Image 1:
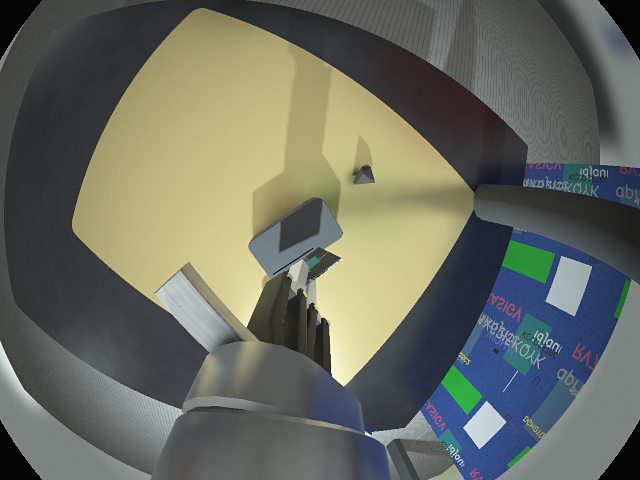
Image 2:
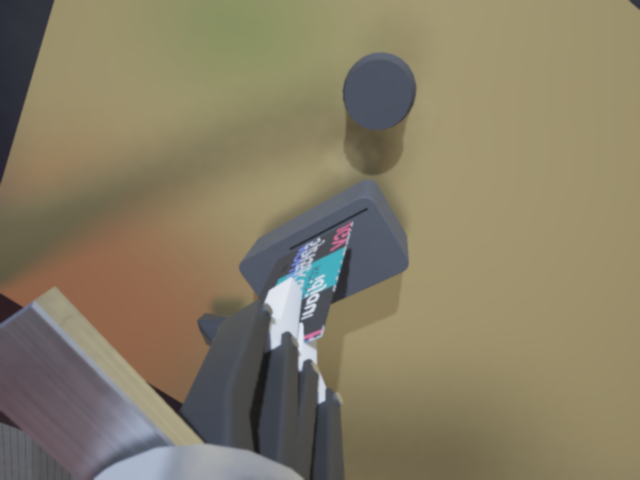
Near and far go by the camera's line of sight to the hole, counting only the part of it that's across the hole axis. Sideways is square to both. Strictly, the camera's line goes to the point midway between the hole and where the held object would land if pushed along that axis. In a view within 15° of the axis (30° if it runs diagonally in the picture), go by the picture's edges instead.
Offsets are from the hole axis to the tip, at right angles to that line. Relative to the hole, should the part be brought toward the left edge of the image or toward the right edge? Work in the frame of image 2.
It should be brought toward the right edge.
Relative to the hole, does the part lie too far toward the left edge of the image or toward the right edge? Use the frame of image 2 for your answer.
It lies too far toward the left edge.
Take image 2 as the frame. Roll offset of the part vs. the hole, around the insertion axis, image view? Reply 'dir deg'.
ccw 2.1
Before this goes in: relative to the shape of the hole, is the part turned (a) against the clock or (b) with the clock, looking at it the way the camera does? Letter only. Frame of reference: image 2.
a
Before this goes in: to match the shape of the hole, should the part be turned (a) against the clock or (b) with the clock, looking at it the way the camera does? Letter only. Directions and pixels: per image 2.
b
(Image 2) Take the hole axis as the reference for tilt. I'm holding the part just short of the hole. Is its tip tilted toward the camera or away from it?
Toward the camera.
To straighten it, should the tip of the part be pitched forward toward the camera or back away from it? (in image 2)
The tip should be pitched back away from the camera.
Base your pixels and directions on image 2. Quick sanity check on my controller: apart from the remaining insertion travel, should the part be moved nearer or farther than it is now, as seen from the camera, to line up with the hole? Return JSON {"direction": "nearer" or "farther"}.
{"direction": "nearer"}
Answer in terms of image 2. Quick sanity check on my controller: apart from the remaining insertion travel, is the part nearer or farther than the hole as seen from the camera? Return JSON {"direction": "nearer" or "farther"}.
{"direction": "farther"}
